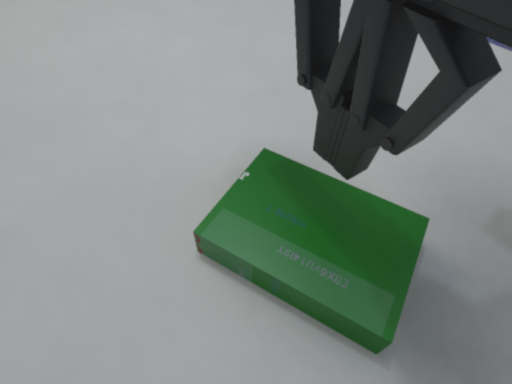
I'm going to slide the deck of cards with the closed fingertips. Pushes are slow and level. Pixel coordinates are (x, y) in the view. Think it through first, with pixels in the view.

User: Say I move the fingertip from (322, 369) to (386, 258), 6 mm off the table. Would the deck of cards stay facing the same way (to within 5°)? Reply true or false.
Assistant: Center of mass: (311, 235)
Looking along the push, its line passes 36 mm right of the center of mass.
Pushing on the right turns it counterclockwise.
Answer: false
